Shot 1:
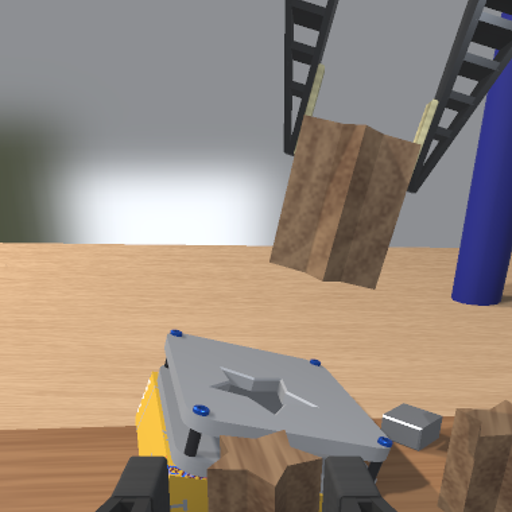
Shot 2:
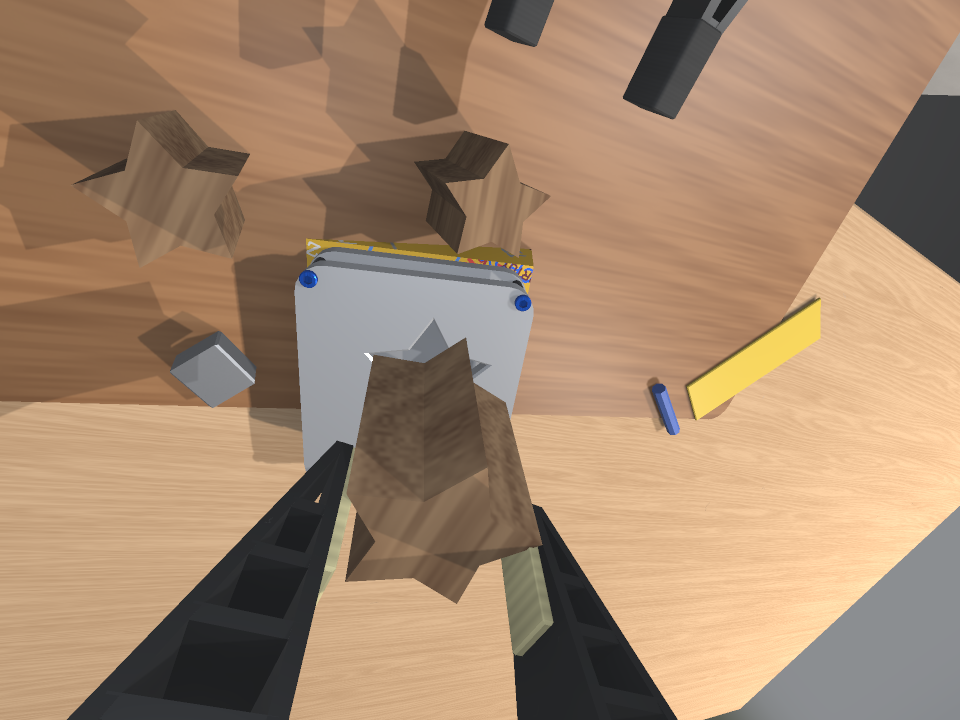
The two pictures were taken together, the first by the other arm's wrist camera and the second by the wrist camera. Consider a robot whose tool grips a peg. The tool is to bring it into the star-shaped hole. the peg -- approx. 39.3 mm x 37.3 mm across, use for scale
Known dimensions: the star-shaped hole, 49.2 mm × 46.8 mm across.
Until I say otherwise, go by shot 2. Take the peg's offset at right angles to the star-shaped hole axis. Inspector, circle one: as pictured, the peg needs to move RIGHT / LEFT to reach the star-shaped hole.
Left

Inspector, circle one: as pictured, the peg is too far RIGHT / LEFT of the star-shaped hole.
Right

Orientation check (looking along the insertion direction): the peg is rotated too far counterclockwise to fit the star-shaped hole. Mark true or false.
False

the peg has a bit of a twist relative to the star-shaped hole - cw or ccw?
cw

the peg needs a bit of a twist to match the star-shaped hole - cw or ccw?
ccw

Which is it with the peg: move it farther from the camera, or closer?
Move it farther from the camera, 30.3 mm.

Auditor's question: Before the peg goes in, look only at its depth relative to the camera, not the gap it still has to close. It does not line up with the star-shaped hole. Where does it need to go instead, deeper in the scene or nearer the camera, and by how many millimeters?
Deeper in the scene, 30.3 mm

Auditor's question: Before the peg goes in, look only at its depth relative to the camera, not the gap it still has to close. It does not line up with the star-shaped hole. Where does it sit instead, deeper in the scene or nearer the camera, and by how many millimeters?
Nearer the camera, 30.3 mm

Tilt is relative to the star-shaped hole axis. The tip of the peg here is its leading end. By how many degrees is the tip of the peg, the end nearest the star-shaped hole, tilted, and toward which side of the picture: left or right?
2° to the left

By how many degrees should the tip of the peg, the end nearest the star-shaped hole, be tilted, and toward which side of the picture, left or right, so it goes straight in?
2° to the right

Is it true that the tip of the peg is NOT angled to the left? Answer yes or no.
no
